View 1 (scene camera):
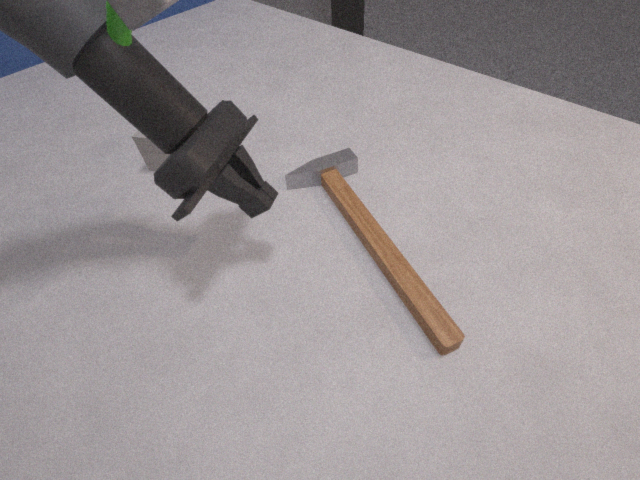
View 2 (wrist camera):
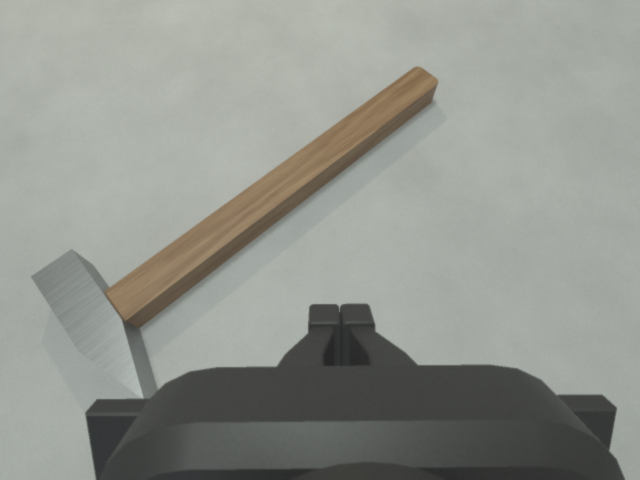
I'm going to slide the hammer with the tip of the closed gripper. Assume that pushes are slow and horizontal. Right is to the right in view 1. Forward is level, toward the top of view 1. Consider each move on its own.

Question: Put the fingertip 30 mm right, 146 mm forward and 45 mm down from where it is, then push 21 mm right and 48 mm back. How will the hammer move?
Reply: It slides along with almost no turn.

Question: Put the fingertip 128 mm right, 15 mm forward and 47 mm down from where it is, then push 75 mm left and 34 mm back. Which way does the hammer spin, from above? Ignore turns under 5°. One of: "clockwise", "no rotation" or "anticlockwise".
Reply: clockwise

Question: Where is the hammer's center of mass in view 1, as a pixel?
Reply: (333, 178)

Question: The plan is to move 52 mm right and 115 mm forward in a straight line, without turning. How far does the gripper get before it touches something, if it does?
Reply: All the way

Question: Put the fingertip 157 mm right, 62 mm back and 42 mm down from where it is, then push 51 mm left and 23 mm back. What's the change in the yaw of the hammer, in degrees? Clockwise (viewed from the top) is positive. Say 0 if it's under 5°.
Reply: 17

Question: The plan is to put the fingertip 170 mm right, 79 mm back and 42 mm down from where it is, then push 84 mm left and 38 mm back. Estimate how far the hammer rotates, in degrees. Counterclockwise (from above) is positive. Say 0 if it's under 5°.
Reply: -23
